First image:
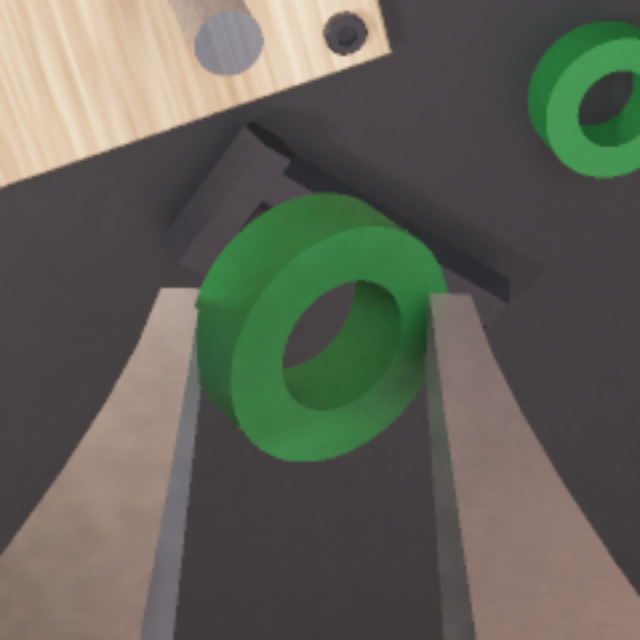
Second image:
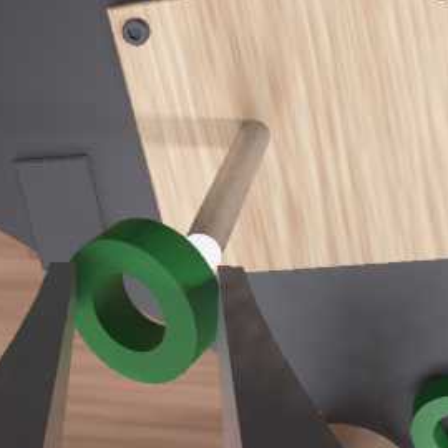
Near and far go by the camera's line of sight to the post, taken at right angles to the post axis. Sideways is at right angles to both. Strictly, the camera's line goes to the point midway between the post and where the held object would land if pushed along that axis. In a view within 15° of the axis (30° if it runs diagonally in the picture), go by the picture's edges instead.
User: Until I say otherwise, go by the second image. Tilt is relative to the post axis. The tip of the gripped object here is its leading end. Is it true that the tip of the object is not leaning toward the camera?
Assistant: No

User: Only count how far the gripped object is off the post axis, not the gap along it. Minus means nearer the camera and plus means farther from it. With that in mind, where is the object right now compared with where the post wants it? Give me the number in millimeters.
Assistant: -11.3 mm

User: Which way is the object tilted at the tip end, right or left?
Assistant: Right
